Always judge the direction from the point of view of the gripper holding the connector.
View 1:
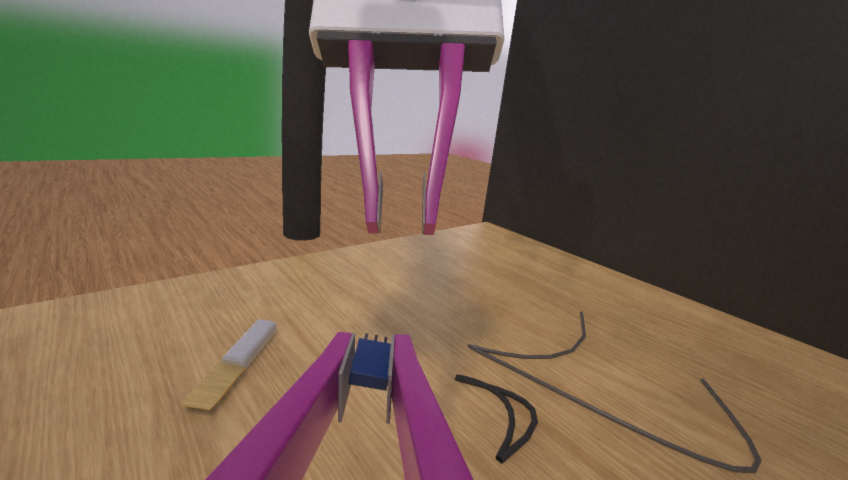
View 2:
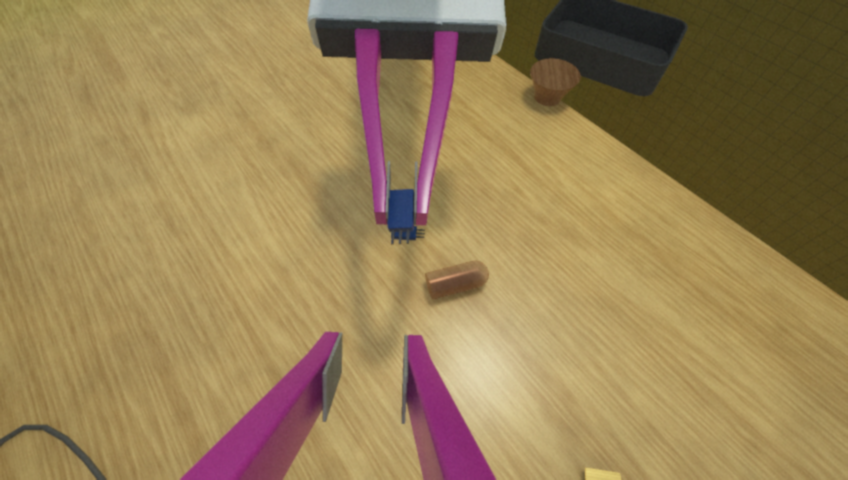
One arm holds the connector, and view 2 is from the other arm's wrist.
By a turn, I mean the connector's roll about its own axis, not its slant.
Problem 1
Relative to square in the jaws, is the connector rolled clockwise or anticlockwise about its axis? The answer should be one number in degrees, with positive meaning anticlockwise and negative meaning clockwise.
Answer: -9
